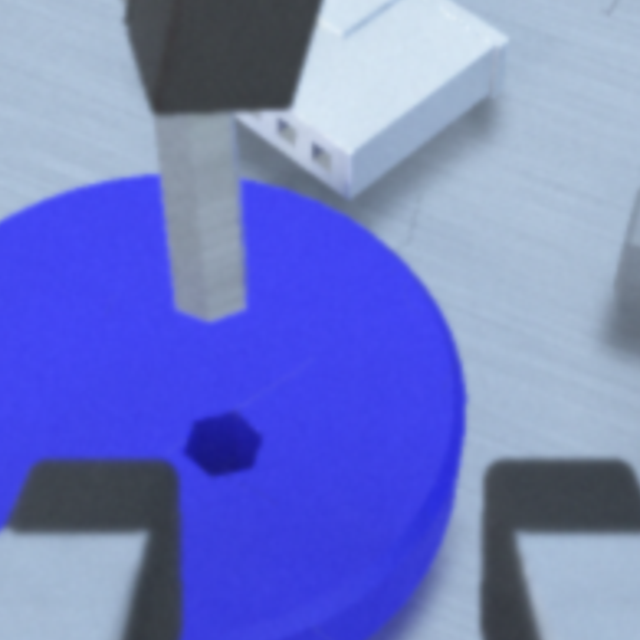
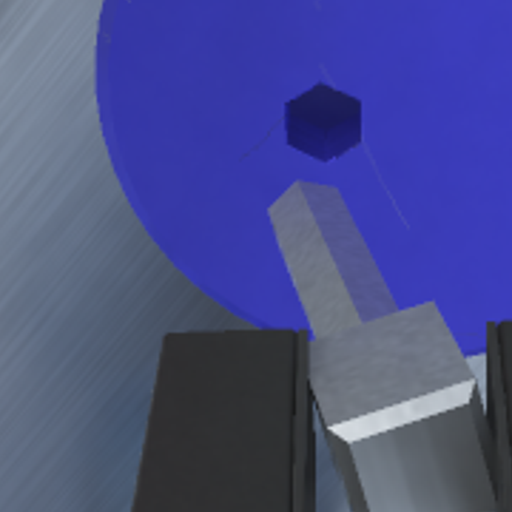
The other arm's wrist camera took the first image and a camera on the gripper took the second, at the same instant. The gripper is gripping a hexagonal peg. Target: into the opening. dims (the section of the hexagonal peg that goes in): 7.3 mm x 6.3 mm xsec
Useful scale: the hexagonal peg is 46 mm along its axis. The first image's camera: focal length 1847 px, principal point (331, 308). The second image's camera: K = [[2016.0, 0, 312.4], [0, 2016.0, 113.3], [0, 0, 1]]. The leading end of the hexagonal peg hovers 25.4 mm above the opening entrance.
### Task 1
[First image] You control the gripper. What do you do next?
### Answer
Swing the hexagonal peg's tail end 3 degrees right and 11 degrees to the near side, pivoting on its tip. Twist it 12 degrees clockwise, as seen from its tail end. Shift the hexagonal peg 1 mm right and 1 mm to the far side. Then slide it straight in.
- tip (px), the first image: (212, 295)
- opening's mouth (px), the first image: (223, 443)
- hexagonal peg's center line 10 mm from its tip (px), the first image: (203, 208)
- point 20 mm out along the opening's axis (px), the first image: (219, 323)
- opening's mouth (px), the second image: (323, 123)
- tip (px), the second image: (308, 217)
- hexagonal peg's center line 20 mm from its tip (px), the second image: (350, 312)
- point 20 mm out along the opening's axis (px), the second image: (319, 201)
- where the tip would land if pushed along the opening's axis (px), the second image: (313, 116)
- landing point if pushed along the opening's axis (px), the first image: (217, 452)

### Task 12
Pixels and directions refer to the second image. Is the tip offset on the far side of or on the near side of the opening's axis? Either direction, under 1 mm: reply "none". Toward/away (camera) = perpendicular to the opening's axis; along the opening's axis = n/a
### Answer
none
